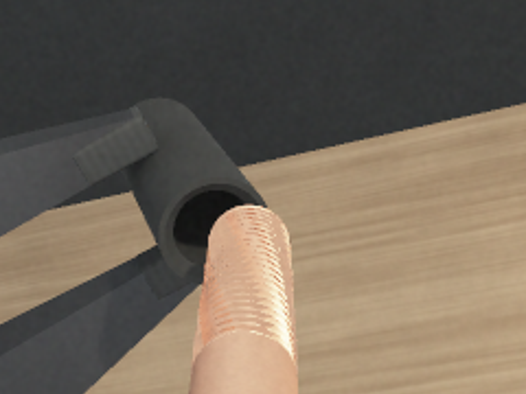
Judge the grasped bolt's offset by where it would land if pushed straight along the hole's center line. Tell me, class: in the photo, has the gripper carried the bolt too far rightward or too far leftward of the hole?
It has carried it too far rightward.

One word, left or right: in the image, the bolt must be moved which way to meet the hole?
left

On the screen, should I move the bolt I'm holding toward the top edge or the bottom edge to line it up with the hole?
bottom

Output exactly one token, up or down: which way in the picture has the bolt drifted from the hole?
up

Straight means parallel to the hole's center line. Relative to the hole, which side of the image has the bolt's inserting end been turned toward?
Right

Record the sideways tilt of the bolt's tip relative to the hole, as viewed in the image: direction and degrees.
Right, 15°

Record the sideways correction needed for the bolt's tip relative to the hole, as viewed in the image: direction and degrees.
Left, 15°
